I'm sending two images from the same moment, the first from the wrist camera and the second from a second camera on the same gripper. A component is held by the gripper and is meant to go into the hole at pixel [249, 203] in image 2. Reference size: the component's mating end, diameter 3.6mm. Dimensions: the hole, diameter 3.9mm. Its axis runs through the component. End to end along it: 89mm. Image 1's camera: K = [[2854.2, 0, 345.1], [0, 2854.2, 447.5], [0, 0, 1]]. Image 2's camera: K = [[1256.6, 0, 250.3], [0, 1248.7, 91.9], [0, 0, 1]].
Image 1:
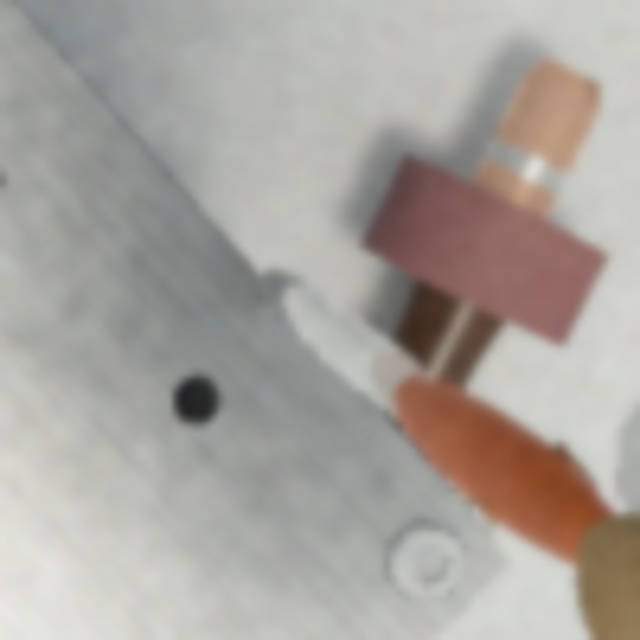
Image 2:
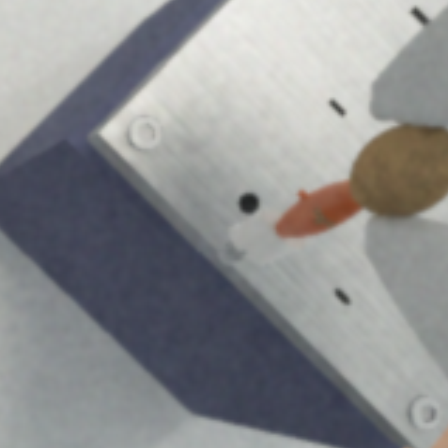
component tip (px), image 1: (276, 289)
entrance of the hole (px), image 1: (197, 400)
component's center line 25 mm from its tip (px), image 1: (380, 370)
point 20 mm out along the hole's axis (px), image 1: (271, 431)
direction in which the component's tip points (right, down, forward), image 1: [-0.30, -0.27, 0.91]
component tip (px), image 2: (228, 255)
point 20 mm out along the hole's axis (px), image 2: (285, 202)
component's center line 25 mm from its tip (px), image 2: (271, 234)
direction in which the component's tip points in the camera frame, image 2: [-0.28, 0.25, 0.93]
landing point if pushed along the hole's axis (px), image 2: (223, 254)
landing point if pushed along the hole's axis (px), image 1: (264, 286)
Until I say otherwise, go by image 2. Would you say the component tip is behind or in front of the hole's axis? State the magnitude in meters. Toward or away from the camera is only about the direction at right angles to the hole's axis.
0.0045 m in front
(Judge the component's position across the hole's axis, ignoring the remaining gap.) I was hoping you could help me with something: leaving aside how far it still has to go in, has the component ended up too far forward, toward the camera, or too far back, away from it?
forward
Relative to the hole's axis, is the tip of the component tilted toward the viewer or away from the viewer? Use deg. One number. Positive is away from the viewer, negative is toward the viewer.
1
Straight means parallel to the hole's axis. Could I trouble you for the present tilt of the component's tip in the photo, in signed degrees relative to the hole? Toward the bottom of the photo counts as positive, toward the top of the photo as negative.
+9°
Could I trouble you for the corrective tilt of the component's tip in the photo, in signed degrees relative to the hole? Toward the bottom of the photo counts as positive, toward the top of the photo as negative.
-9°
